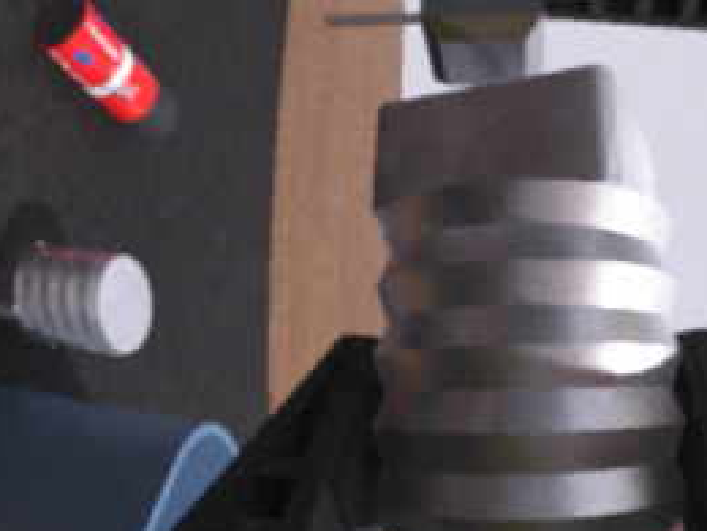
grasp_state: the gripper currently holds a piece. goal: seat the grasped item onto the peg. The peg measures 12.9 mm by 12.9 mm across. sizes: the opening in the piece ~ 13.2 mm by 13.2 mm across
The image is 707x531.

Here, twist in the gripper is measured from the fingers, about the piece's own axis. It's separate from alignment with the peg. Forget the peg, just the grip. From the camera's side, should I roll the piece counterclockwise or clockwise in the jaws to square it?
clockwise

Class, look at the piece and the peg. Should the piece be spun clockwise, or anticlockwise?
clockwise

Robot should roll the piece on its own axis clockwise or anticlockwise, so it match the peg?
clockwise

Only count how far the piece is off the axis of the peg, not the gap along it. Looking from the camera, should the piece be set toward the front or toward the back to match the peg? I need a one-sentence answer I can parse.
It should be set toward the front.

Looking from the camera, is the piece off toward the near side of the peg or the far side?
Far side

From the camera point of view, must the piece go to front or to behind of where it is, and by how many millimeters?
To front, 3.4 mm

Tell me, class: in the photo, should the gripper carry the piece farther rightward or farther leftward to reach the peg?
It should carry it farther leftward.

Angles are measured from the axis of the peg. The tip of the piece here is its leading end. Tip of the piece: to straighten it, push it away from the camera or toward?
Away

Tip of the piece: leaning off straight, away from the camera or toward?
Toward
